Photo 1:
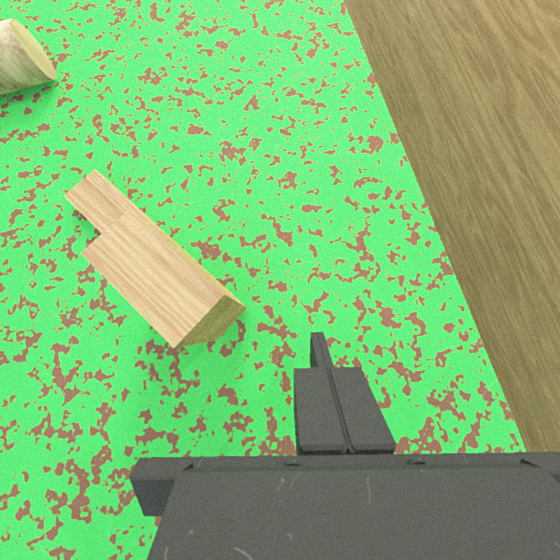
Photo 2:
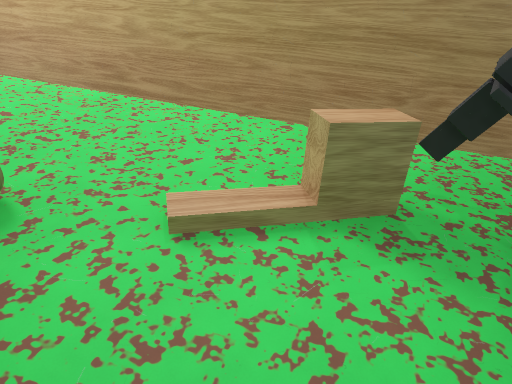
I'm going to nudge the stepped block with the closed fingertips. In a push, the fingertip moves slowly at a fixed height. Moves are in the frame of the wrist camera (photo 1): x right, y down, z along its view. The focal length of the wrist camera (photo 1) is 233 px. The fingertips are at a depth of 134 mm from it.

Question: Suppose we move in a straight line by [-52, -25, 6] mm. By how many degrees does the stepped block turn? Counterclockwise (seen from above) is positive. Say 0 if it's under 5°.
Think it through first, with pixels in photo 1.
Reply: The push goes from [315, 346] to [228, 301].
In photo 1, it goes mostly left.
The center of mass is at [167, 270].
The push's line passes through the center of mass.
Pushing left, through the center of mass, slides it with almost no turn.
Answer: 0
